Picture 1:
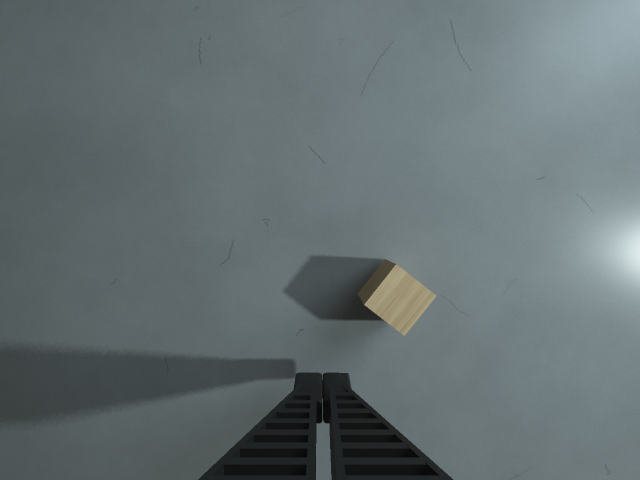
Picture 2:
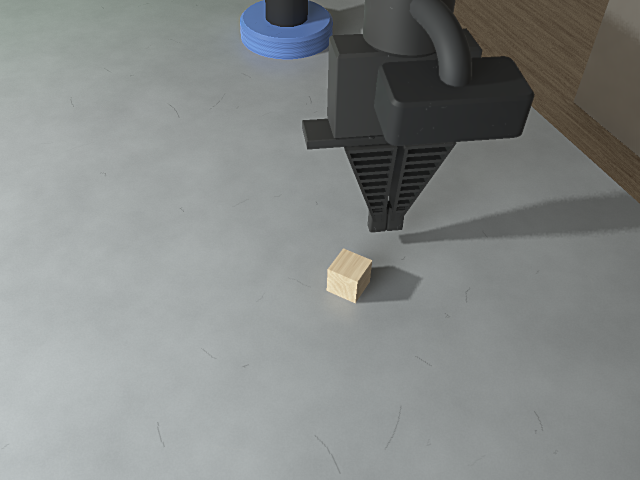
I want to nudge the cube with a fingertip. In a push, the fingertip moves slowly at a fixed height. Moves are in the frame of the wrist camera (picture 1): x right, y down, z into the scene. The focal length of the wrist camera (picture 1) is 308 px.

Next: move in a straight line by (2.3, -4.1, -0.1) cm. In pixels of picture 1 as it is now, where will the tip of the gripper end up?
(378, 285)

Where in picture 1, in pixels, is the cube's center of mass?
(394, 294)

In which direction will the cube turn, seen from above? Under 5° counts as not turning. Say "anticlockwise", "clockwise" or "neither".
clockwise

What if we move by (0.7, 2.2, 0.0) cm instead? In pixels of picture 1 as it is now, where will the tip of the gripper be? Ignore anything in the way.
(338, 434)

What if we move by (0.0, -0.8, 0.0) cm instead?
(322, 364)
